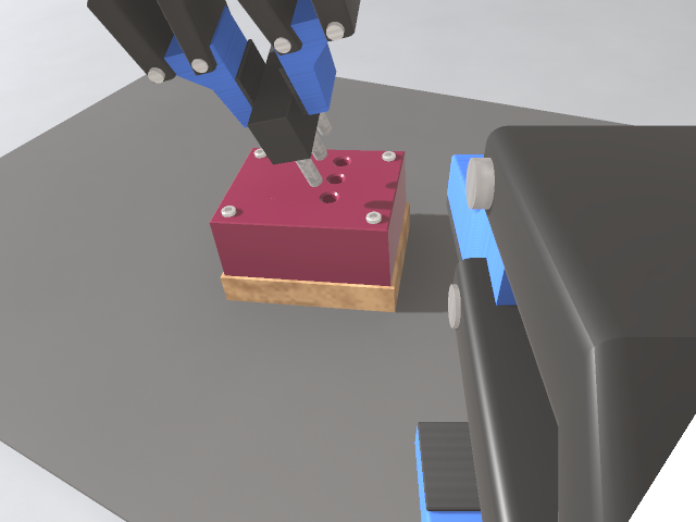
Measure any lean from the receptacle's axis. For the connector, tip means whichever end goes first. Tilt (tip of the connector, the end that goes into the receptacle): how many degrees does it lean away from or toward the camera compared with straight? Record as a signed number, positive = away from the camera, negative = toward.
12°
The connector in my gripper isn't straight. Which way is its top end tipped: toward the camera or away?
Toward the camera.
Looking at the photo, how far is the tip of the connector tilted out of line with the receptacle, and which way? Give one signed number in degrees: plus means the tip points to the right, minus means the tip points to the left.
17°
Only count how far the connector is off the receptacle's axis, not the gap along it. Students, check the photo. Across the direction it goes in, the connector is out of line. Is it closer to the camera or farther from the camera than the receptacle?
Closer
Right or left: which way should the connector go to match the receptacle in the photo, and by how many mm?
Right, 4.2 mm
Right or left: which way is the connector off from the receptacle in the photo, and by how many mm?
Left, 4.2 mm
